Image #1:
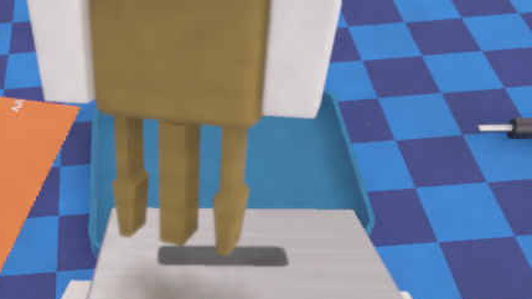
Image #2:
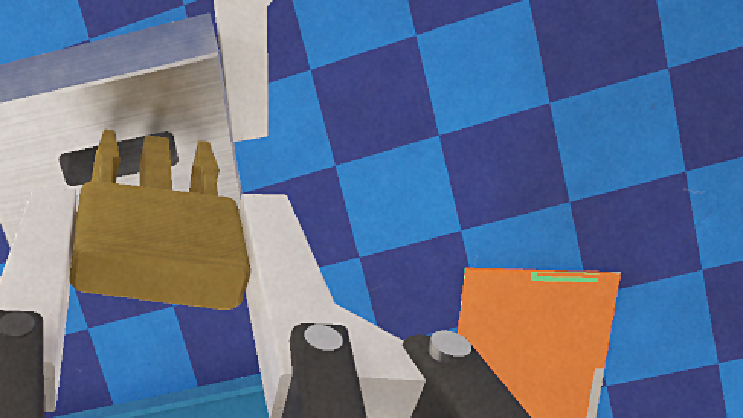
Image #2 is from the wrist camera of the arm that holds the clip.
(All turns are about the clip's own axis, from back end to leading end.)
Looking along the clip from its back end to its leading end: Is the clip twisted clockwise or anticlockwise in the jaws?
clockwise

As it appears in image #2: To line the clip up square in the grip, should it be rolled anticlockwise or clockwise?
anticlockwise

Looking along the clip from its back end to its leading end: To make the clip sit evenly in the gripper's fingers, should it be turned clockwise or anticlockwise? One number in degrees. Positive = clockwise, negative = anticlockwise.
-6
